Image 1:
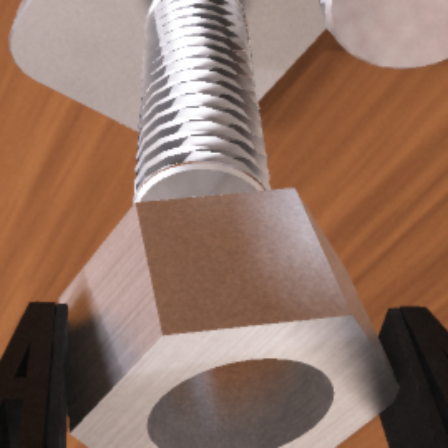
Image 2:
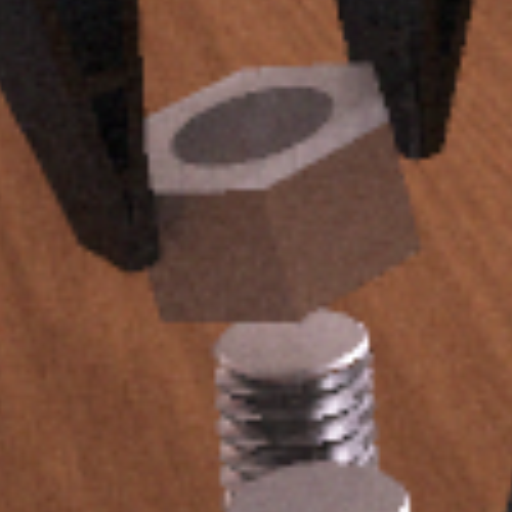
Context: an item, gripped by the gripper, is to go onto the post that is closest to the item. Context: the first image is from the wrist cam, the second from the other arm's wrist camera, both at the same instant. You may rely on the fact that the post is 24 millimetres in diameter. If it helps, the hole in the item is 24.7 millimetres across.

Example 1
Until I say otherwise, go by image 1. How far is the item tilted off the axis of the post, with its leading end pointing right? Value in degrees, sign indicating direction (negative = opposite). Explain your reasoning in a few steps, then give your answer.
Leading end at (204, 281)
20 mm back along its center line: (239, 410)
If it were straight, that would be at (208, 409)
The difference has a component of 31.5 px right
At about 7.82 px/mm, that's 31.5 / 7.82 = 4.0 mm
Its back end leans asin(4.0 / 20) = 12° that way, so its leading end points left
So: -12

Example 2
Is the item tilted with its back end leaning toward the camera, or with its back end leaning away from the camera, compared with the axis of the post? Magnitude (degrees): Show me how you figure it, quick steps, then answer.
If it were straight, the item would be seen about 52° from end-on
It's seen about 55° from end-on
Its back end leans 55 - 52 = 3° away from the camera, so its leading end points toward the camera
So: away, 3°

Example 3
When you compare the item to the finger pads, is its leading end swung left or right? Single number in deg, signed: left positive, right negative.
7

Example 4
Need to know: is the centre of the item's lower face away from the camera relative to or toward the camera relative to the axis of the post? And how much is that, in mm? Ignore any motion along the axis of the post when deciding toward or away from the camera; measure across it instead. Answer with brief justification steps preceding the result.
Image 1: leading end at (204, 281), post at (202, 216)
Image 2: leading end at (286, 251), post at (291, 338)
Let g be the gap along the axis, d the offset away from image 1's camera, and s the offset to the right in image 1
s ≈ 0.0 mm
In image 1 it looks 9.6 mm out along the axis: 0.73 g + 0.68 d = 9.6
In image 2 it looks 0.1 mm across the axis (right is positive): -0.61 d - 0.79 s = 0.1
Solving: g = 13.3 mm, d = -0.2 mm
So: toward, 0.2 mm

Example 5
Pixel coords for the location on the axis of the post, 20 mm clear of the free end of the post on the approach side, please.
(205, 320)

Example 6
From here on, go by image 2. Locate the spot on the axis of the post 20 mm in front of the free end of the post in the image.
(283, 206)

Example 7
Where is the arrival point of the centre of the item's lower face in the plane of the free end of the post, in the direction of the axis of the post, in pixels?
(292, 339)

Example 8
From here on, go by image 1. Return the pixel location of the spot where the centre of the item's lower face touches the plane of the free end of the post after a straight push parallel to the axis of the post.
(202, 216)

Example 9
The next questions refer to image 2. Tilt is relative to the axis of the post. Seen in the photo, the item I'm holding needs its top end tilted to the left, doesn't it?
No

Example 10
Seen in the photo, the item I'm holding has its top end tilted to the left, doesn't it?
Yes
